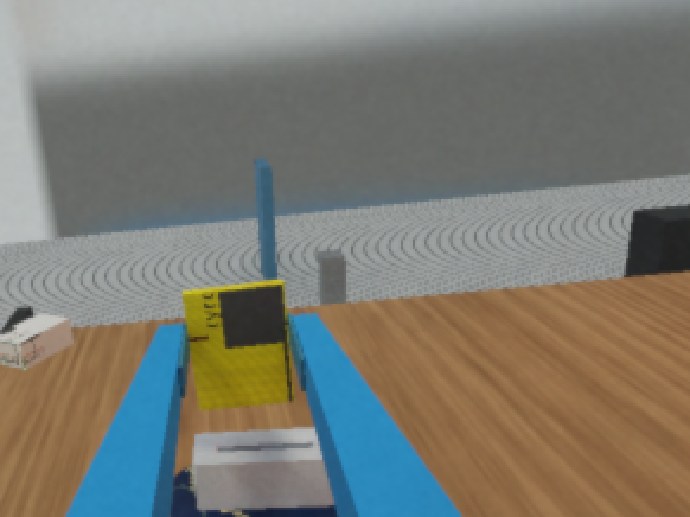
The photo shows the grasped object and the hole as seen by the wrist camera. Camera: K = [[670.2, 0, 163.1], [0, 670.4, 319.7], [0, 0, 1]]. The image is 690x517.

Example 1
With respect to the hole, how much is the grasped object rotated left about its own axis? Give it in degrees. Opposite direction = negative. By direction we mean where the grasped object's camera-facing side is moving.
-1
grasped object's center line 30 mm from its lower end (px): [233, 294]
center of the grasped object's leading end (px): [246, 404]
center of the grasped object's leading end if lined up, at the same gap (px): [262, 400]
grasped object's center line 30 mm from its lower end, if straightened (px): [238, 292]
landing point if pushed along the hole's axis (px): [250, 449]
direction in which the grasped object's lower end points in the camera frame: [0.15, 0.92, 0.37]
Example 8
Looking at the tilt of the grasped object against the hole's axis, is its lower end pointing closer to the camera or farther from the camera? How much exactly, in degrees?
farther, 2°
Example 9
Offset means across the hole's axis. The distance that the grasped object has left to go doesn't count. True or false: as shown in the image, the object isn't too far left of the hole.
False
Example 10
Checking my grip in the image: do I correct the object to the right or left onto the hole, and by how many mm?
Right, 4 mm
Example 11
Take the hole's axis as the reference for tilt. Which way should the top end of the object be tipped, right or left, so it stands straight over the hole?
It should be tipped right.
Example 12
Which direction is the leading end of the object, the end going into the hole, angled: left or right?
right
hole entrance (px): [265, 445]
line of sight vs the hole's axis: 58°
